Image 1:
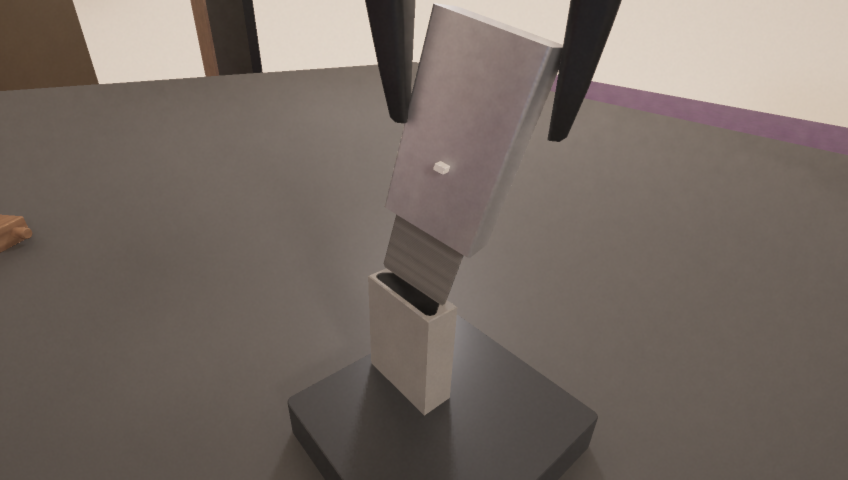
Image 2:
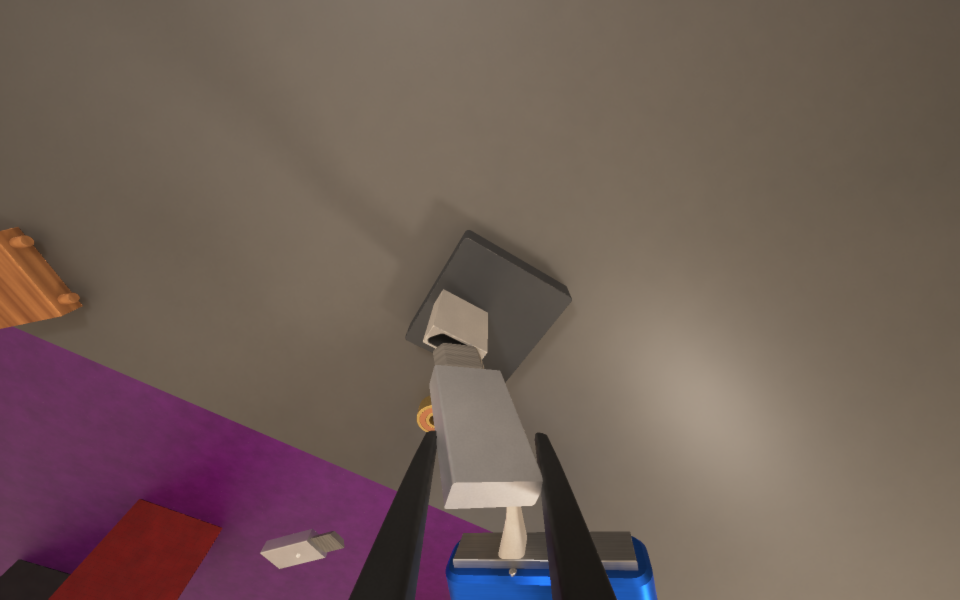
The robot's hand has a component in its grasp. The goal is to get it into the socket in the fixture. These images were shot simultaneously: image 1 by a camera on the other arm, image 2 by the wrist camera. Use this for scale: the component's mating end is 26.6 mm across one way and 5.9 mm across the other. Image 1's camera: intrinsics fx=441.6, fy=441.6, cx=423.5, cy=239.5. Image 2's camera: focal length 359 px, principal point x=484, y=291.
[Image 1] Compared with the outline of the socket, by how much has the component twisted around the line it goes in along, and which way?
Anticlockwise, 15°.
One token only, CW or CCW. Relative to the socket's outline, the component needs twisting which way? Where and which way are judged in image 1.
CW
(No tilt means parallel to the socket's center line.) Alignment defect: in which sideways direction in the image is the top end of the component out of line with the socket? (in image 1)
Right
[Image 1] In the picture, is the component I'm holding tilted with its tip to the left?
Yes
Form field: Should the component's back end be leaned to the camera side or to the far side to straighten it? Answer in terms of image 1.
The back end should be leaned 5° to the far side.
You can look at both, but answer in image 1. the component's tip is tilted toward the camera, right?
no
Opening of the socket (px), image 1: x=410, y=290
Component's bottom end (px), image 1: x=416, y=282
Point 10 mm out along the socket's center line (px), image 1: x=411, y=265
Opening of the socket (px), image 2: x=455, y=347
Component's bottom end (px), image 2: x=457, y=348
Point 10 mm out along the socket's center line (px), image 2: x=453, y=359
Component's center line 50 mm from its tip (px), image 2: x=476, y=419
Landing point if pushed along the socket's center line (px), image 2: x=458, y=345
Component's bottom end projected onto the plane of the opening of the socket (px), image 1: x=416, y=289
